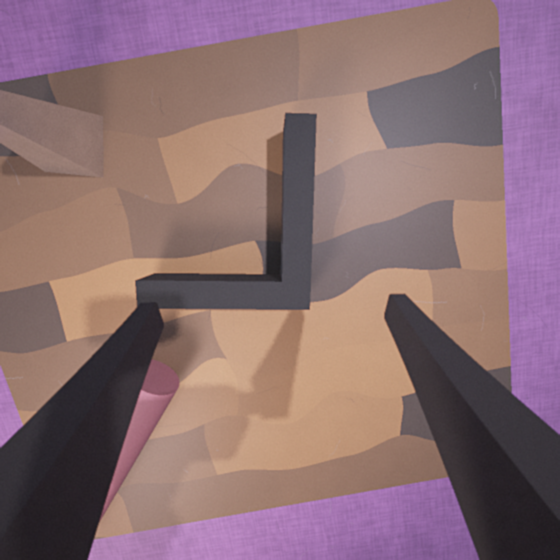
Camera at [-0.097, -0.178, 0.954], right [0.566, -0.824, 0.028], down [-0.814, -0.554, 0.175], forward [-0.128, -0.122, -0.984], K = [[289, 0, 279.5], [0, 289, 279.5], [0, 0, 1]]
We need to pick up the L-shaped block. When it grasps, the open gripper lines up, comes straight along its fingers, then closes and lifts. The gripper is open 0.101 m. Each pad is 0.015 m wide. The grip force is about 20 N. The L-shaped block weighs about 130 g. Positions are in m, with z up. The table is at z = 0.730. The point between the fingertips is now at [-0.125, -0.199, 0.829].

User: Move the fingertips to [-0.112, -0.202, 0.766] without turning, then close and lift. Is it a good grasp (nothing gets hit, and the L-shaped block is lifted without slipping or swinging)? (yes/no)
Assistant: no
